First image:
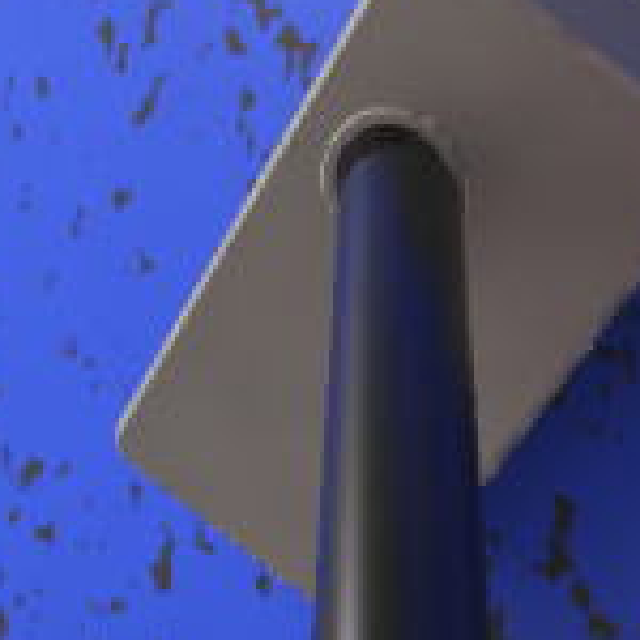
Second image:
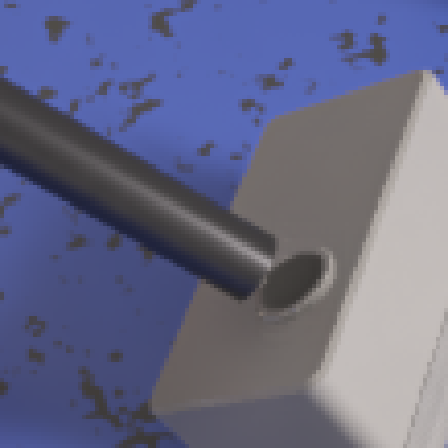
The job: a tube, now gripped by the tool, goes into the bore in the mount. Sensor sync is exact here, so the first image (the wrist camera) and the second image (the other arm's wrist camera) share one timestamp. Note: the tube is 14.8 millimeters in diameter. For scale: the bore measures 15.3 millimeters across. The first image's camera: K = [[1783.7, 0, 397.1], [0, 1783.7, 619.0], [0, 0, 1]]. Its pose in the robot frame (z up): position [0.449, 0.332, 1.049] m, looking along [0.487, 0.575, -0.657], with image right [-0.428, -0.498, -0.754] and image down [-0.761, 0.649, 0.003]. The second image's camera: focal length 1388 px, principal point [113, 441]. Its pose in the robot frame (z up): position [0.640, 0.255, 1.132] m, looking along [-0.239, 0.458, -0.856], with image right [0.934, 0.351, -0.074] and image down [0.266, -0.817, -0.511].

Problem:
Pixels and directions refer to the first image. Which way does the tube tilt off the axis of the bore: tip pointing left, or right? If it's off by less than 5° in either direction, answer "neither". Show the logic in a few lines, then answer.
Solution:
Tip at [400, 205]
50 mm back along its center line: [401, 425]
If it were straight, that would be at [223, 346]
The difference has a component of 163.5 px right
At about 9.65 px/mm, that's 163.5 / 9.65 = 16.9 mm
Its back end leans asin(16.9 / 50) = 20° that way, so its tip points left
Answer: left
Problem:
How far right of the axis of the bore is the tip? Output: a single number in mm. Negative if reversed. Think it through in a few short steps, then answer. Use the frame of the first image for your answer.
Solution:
Tip at [400, 205], bore at [391, 186]
Gap along the axis ≈ 7.1 mm
Pushed straight in, it lands at [420, 189]
Its miss has a component of 28.7 px right
Scale that way ≈ 7.69 px/mm
Offset = 28.7 / 7.69 = 3.7 mm
Answer: +3.7
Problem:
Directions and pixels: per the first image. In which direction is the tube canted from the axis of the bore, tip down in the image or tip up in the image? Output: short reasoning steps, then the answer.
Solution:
Tip at [400, 205]
50 mm back along its center line: [401, 425]
If it were straight, that would be at [223, 346]
The difference has a component of 69.2 px down in the image
At about 9.66 px/mm, that's 69.2 / 9.66 = 7.2 mm
Its back end leans asin(7.2 / 50) = 8° that way, so its tip points up in the image
Answer: up
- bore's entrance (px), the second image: [291, 281]
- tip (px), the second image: [256, 269]
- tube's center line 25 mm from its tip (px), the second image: [151, 208]
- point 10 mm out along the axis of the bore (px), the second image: [263, 249]
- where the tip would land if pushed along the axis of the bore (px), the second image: [276, 291]
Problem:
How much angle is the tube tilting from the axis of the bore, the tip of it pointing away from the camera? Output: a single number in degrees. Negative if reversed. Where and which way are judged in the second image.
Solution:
-13
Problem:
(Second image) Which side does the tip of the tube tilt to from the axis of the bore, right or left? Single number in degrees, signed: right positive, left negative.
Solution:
+17
